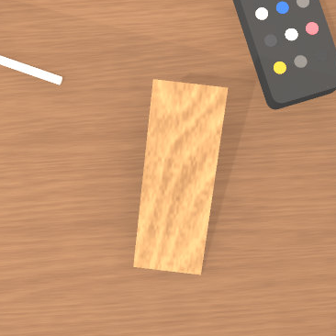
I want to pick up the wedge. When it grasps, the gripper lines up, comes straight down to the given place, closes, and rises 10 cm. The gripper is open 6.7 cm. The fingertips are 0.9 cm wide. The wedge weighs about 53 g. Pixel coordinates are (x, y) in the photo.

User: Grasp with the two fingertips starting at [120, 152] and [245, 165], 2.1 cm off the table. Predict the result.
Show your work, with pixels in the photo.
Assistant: Way in: clear.
The fingers overlap it by 1.2 cm from their tips.
Width at the pads: 3.6 cm
Once gripped, the pads press on it head-on.
Weight: about 53 g
Center of mass: [180, 157], 0.1 cm horizontally from the middle of where it's gripped
The pads can hold that.
Answer: It's held firmly, and lifts cleanly.
